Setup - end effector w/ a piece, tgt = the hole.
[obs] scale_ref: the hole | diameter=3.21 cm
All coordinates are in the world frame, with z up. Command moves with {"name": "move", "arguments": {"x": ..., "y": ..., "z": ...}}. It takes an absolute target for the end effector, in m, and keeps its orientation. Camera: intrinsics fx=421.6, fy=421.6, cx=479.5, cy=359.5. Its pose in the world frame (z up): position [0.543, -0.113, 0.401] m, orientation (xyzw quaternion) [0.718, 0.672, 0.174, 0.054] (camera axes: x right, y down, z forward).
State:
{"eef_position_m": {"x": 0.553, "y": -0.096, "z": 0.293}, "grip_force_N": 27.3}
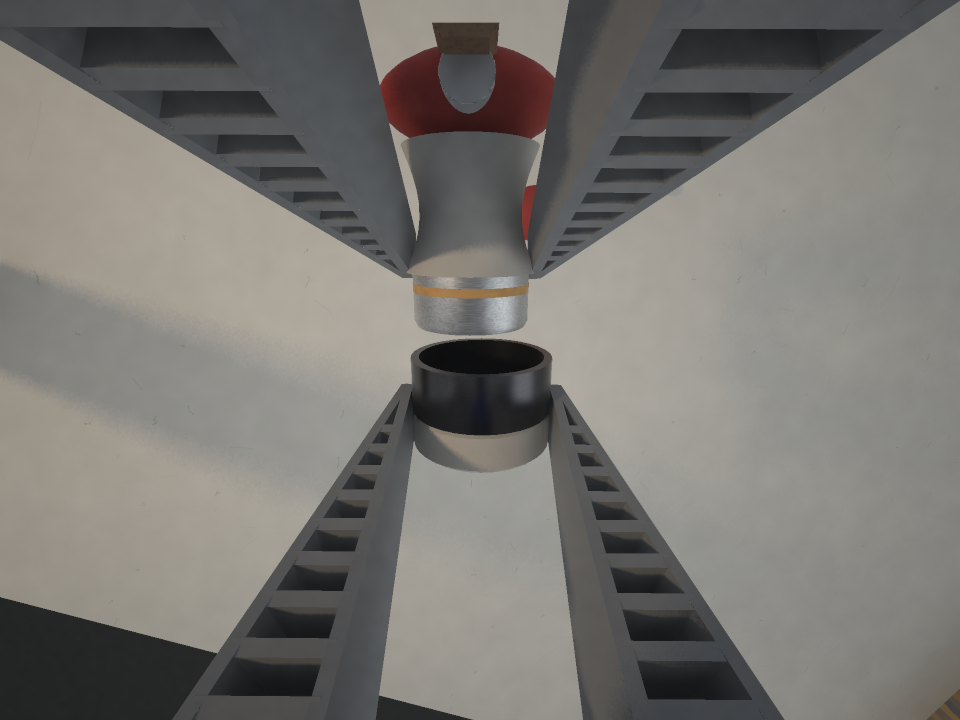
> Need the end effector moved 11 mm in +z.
{"name": "move", "arguments": {"x": 0.553, "y": -0.096, "z": 0.304}}
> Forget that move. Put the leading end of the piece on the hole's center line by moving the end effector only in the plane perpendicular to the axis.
{"name": "move", "arguments": {"x": 0.553, "y": -0.093, "z": 0.293}}
